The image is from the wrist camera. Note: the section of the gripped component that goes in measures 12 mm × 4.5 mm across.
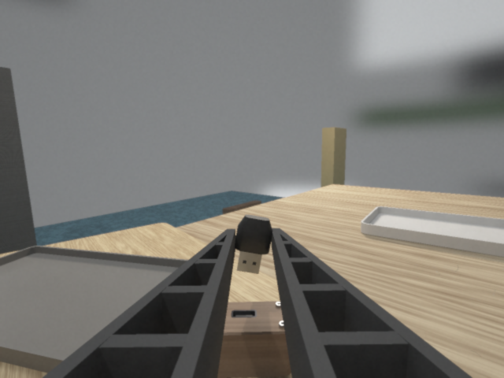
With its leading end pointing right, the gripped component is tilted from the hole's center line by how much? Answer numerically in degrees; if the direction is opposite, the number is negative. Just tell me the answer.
-11

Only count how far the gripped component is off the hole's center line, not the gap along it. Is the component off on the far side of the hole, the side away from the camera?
No

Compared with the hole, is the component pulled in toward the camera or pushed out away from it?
Pulled in

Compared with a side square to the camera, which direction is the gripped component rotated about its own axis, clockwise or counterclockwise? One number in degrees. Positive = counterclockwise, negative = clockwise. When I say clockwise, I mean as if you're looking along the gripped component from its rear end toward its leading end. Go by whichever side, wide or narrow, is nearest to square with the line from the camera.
+3

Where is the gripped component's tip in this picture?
[247, 270]

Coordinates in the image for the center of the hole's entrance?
[244, 313]

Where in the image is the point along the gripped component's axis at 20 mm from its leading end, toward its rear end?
[254, 235]

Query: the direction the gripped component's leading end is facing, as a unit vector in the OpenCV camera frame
[-0.17, 0.98, 0.14]

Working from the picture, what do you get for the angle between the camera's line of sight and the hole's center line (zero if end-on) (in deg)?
56

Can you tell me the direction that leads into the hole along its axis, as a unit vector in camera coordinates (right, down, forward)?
[0.02, 0.99, 0.15]

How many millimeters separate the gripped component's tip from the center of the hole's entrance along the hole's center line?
28.1 mm

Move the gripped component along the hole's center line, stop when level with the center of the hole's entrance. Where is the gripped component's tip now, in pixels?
[248, 317]

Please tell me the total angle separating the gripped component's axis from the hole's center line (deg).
11
